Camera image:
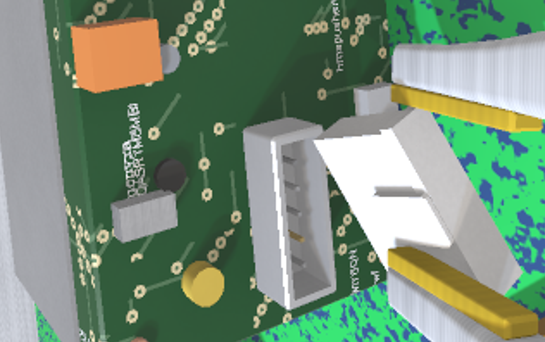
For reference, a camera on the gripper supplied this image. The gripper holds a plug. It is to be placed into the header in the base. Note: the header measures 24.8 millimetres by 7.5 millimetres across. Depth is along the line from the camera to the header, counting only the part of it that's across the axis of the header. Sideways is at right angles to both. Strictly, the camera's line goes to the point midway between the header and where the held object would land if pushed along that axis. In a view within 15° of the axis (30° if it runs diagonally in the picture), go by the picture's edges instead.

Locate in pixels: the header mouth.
x=306, y=217
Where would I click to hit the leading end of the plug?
x=365, y=198
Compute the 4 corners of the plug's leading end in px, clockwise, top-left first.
x=311, y=140, x=340, y=118, x=418, y=255, x=391, y=282
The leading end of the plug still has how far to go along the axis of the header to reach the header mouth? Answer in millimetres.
7 mm
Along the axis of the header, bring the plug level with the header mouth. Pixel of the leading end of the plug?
x=334, y=186
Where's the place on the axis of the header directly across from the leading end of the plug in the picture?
x=336, y=231
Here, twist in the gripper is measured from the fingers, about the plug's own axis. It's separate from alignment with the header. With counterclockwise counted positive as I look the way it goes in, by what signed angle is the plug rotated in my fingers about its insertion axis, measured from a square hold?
27°
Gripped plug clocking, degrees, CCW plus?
+27°
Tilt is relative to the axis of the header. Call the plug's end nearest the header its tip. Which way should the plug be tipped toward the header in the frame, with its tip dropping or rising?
rising
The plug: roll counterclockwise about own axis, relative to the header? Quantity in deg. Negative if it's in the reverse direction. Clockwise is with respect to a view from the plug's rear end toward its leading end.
19
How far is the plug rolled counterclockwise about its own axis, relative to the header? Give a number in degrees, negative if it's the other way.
19
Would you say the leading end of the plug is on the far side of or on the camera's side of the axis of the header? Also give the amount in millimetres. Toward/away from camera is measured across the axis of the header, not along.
4 mm to the far side
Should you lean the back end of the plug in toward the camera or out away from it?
away
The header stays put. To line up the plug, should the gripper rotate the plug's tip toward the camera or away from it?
Rotate the tip 9° toward the camera.
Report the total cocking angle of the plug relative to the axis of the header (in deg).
15
